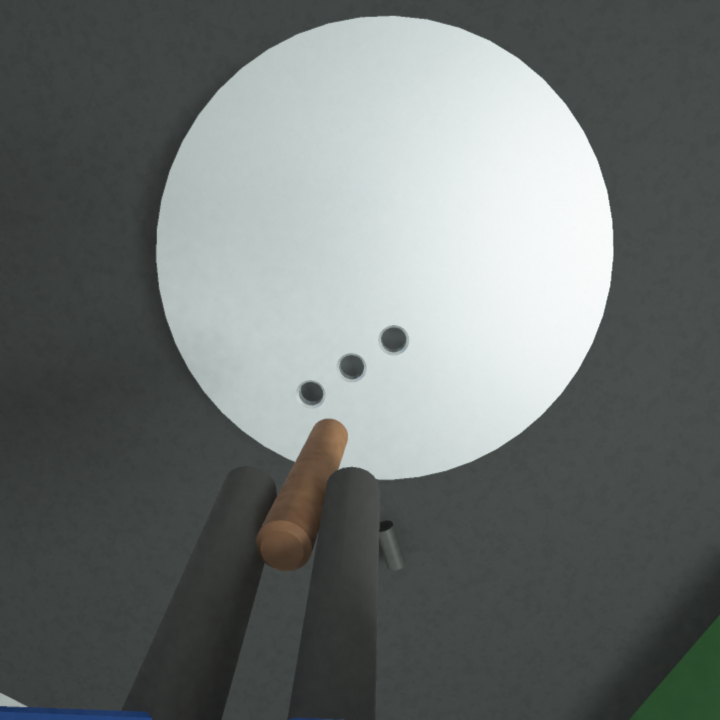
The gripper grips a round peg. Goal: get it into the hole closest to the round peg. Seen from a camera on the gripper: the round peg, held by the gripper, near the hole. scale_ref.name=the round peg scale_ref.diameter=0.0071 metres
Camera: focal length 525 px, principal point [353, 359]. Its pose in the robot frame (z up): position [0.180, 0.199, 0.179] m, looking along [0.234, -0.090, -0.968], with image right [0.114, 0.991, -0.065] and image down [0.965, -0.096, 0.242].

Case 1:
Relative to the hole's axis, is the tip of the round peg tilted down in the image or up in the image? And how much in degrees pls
0°
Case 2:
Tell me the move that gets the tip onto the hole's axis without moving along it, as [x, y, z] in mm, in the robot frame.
[4.2, -0.9, 0.0]
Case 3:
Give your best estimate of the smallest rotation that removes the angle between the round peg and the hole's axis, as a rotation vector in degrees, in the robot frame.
[-3, 0, 0]
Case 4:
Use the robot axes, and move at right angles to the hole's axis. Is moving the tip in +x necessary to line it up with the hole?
yes
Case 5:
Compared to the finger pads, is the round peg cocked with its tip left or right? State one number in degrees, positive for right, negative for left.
3
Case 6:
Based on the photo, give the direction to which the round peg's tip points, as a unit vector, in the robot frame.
[0.01, 0.05, -1.00]
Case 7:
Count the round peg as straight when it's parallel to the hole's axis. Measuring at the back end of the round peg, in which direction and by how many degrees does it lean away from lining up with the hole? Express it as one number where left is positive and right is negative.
+3°
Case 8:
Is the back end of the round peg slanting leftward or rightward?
It slants leftward.
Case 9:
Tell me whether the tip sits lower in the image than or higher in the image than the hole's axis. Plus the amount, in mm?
higher, 4.2 mm
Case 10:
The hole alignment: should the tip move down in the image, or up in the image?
down
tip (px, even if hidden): [330, 434]
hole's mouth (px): [351, 368]
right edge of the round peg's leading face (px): [344, 434]
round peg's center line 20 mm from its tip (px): [309, 483]
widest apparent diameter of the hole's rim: 25 px
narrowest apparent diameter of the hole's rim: 24 px
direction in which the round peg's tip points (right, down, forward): [0.12, -0.24, 0.96]
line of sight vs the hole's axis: 15°
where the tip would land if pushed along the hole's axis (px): [352, 354]
